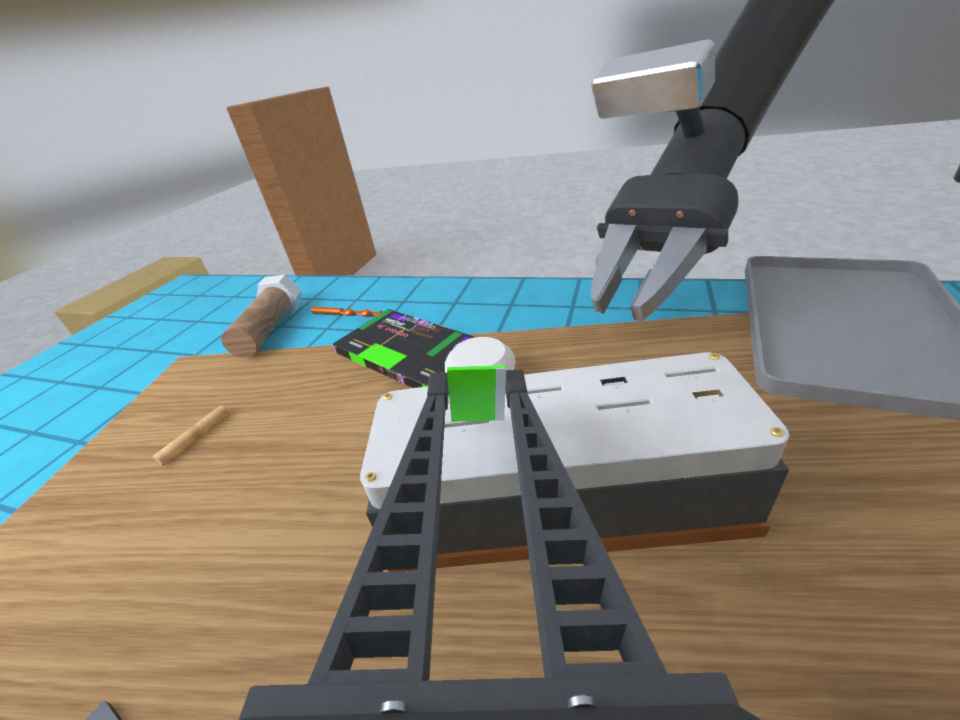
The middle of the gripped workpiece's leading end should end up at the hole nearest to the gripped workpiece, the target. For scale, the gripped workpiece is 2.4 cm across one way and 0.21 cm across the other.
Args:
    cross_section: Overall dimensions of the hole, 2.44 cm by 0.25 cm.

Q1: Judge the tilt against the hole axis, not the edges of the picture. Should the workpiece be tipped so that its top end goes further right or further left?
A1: left
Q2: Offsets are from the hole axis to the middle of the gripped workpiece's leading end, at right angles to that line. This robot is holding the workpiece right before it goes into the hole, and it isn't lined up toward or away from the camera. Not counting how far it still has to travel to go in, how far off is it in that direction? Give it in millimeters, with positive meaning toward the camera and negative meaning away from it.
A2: +7 mm
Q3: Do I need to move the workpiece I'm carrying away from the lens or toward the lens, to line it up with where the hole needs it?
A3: I need to move it away from the lens.
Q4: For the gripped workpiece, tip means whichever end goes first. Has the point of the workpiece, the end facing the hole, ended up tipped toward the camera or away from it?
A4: Away from it
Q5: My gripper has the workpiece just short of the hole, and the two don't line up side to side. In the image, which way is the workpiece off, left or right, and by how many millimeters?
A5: Right, 7 mm
